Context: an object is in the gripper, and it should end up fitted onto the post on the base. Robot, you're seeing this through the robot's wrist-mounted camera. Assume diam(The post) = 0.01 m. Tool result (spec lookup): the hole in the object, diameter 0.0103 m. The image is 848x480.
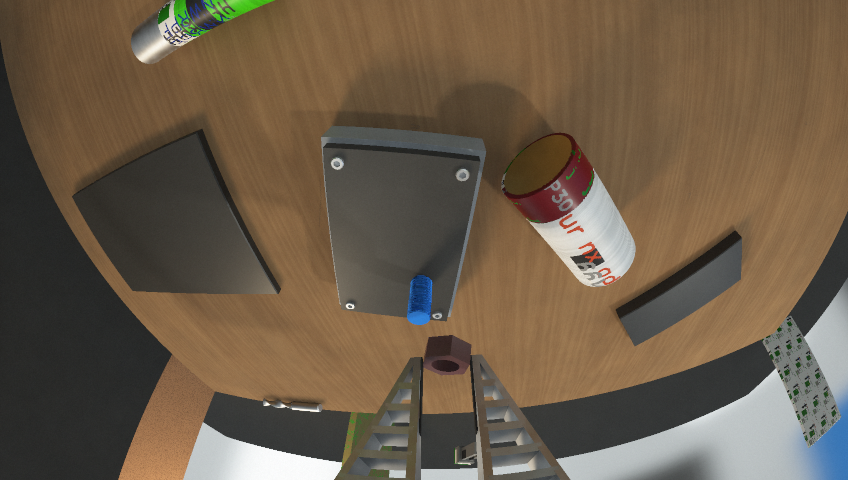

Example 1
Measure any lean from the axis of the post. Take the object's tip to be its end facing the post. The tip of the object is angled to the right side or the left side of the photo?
It is angled to the right side.
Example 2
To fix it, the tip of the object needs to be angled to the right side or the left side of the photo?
It needs to be angled to the left side.
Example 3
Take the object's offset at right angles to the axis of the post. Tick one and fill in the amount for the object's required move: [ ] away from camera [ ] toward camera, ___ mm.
Away from camera, 2.0 mm
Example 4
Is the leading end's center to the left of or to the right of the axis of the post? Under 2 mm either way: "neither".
Right
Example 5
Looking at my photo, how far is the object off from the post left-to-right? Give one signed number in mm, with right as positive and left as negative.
+12.1 mm
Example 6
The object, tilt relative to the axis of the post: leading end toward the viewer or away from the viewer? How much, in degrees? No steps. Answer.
Toward, 4°
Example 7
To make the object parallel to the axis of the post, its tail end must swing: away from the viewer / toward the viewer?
Toward
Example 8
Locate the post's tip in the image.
[418, 318]
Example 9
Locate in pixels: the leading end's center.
[448, 346]
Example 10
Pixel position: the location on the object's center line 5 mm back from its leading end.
[446, 357]
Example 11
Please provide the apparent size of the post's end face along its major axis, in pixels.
23 px
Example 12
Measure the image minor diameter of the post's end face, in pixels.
14 px
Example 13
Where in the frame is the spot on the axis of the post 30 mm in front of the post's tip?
[413, 383]
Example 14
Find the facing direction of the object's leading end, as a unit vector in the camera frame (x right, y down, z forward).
[0.15, -0.66, 0.74]
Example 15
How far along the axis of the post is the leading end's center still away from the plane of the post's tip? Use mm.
14.3 mm
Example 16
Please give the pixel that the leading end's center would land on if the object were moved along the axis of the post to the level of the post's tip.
[448, 316]
